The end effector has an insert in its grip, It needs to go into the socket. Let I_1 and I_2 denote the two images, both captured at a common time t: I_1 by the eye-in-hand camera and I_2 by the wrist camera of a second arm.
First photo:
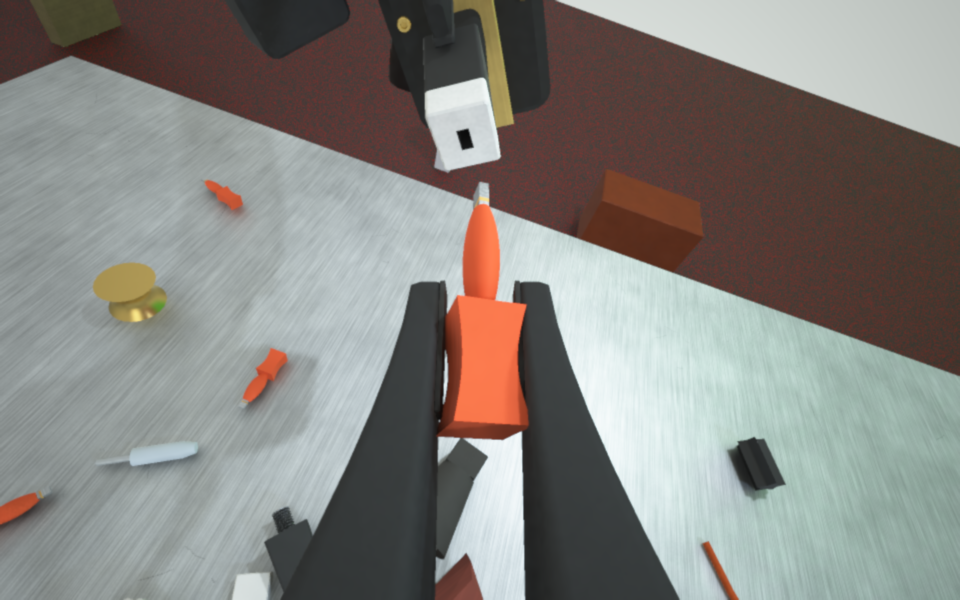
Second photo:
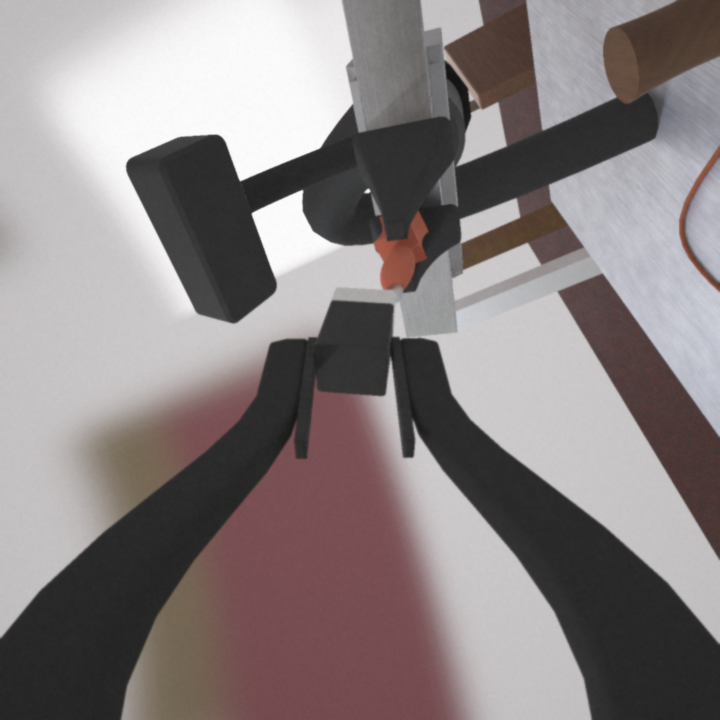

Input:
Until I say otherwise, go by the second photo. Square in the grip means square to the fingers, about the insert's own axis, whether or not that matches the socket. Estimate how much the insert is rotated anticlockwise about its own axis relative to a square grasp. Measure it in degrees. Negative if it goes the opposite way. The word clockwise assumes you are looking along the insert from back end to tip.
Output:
-17
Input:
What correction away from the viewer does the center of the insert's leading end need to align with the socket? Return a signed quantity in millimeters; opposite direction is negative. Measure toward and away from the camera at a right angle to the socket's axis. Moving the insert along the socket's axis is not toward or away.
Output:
0
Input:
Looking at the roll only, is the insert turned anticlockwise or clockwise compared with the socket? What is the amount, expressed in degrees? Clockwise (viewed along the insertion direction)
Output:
29° clockwise
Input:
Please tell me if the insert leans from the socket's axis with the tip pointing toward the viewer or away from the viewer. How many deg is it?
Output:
5° away
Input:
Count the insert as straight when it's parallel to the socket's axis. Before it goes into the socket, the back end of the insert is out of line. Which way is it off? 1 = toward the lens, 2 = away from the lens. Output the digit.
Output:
1
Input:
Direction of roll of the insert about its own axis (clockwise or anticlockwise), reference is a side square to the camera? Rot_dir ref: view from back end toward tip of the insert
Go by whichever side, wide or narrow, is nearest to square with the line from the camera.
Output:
Clockwise
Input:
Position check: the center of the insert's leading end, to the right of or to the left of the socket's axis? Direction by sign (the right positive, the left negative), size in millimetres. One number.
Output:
6
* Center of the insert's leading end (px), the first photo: (480, 189)
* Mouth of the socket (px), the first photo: (465, 139)
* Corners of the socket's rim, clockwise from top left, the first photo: (455, 131), (468, 128), (474, 147), (462, 150)
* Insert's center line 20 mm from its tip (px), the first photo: (480, 280)
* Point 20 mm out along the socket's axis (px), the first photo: (473, 223)
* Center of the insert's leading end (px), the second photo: (392, 301)
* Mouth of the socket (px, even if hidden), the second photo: (365, 310)
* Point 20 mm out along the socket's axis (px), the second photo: (374, 274)
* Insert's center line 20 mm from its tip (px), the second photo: (398, 262)
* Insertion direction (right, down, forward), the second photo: [-0.12, 0.56, -0.82]
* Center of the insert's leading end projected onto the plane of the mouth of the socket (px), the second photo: (390, 316)
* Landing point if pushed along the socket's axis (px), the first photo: (477, 161)
